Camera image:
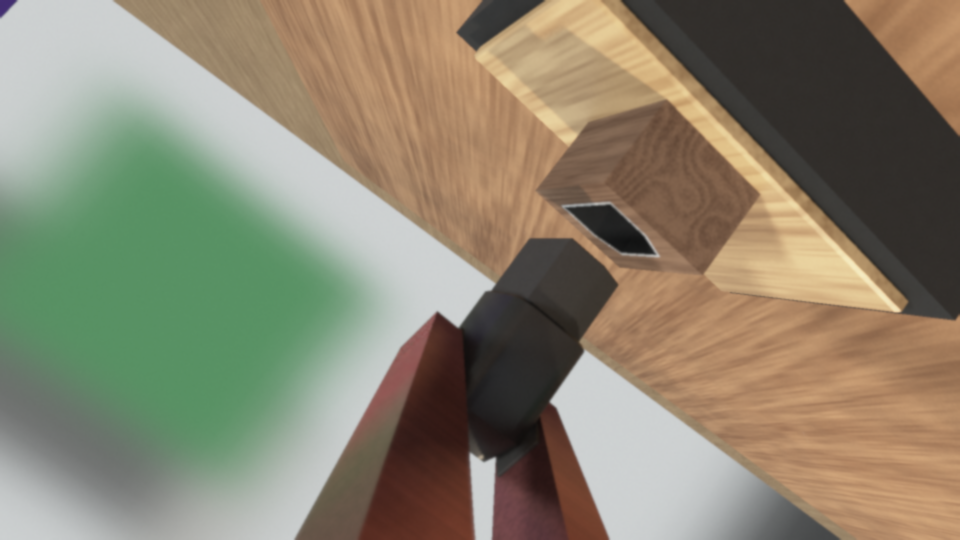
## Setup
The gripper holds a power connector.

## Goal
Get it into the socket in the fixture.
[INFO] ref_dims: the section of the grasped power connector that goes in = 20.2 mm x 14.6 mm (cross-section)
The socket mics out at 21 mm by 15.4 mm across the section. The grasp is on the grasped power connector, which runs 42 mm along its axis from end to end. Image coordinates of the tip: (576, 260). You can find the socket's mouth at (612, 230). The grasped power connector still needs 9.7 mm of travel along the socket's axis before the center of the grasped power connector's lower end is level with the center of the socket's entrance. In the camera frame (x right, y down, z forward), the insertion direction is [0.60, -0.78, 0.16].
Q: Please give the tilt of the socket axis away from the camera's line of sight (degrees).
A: 73°
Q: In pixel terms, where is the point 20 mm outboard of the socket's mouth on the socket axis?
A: (553, 308)
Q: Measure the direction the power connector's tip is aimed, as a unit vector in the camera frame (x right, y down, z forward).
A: [0.59, -0.79, 0.17]
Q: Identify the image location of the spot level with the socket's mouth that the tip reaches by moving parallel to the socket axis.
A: (604, 222)
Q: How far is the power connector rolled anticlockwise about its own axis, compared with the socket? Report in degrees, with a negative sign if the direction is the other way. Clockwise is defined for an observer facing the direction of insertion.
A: 0
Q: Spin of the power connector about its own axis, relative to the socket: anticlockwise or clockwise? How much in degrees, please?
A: 0°
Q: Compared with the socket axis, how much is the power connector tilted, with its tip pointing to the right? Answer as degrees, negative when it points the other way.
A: -1
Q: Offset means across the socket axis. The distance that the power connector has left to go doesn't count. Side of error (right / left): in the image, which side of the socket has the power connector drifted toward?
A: Left
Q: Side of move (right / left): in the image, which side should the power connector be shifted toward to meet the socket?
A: Right
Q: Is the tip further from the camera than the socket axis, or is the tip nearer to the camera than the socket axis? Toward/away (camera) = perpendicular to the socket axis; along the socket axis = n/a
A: Nearer
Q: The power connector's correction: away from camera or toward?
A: Away from the camera.
